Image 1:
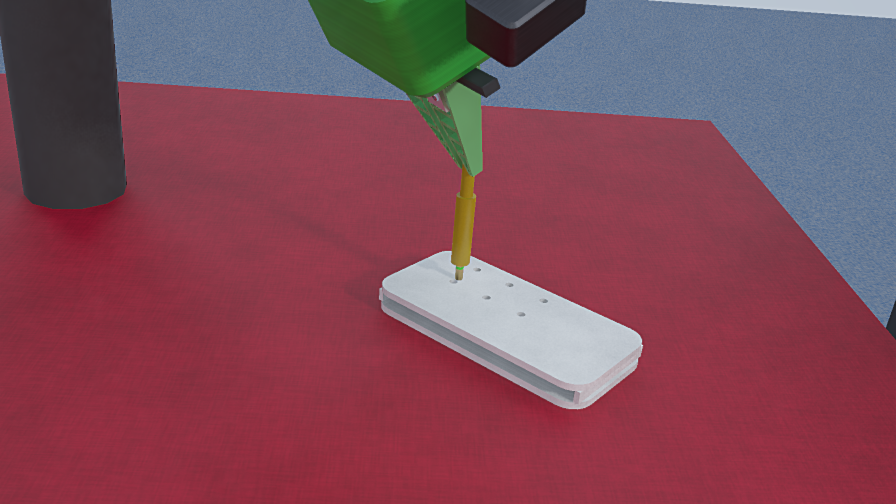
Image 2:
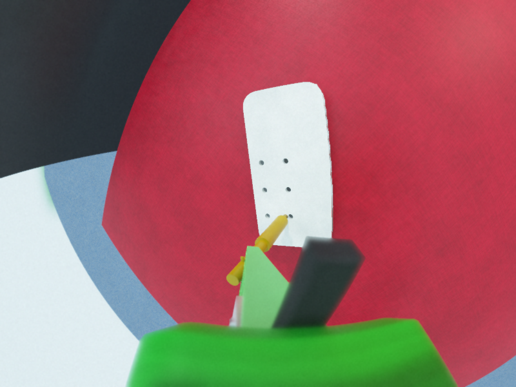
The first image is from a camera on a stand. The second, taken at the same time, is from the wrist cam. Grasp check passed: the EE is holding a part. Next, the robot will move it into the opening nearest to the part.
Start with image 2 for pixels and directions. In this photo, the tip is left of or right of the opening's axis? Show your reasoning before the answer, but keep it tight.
Tip at x=285, y=216, opening at x=290, y=216
Gap along the axis ≈ 0.3 mm
Pushed straight in, it lands at x=285, y=216
Its miss has a component of 4.8 px left
Scale that way ≈ 1.11 px/mm
Offset = 4.8 / 1.11 = 4.3 mm
So: Left

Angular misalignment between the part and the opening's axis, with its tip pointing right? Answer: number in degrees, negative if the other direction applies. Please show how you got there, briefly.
Tip at x=285, y=216
50 mm back along its center line: x=263, y=243
If it were straight, that would be at x=263, y=243
The difference has a component of 0.1 px right
At about 1.41 px/mm, that's 0.1 / 1.41 = 0.1 mm
Its tail end leans asin(0.1 / 50) = 0° that way
So: 0

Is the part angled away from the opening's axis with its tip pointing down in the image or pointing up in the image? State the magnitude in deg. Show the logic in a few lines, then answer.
Tip at x=285, y=216
50 mm back along its center line: x=263, y=243
If it were straight, that would be at x=263, y=243
The difference has a component of 0.0 px down in the image
At about 1.28 px/mm, that's 0.0 / 1.28 = 0.0 mm
Its tail end leans asin(0.0 / 50) = 0° that way
So: 0 deg
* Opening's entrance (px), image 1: x=453, y=281
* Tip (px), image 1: x=458, y=278
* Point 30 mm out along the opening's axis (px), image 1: x=457, y=234
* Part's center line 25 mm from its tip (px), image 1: x=462, y=240
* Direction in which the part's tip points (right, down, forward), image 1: [-0.07, 0.89, 0.46]
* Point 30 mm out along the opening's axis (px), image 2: x=279, y=231
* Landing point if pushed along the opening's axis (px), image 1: x=458, y=279

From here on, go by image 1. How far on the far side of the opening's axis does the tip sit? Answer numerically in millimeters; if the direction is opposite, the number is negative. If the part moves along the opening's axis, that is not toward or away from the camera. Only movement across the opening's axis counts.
3.3
